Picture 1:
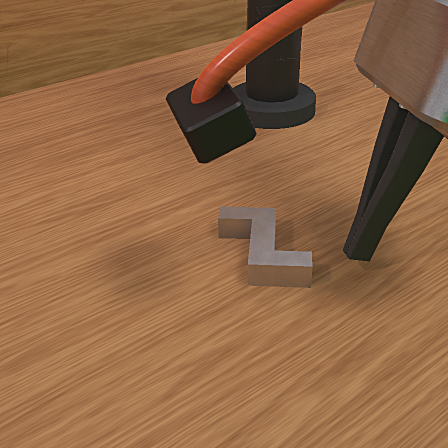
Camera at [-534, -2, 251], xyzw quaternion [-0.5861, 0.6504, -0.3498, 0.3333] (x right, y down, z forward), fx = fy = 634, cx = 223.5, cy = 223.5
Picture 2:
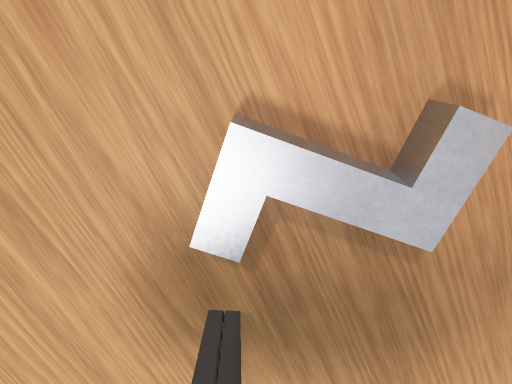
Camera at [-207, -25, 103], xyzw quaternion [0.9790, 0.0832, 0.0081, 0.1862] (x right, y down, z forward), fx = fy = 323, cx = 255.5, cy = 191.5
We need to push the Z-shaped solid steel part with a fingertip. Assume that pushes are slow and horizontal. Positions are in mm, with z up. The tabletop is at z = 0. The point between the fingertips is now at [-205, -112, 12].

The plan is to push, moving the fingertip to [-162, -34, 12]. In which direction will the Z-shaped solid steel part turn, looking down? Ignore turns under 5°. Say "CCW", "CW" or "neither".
CCW
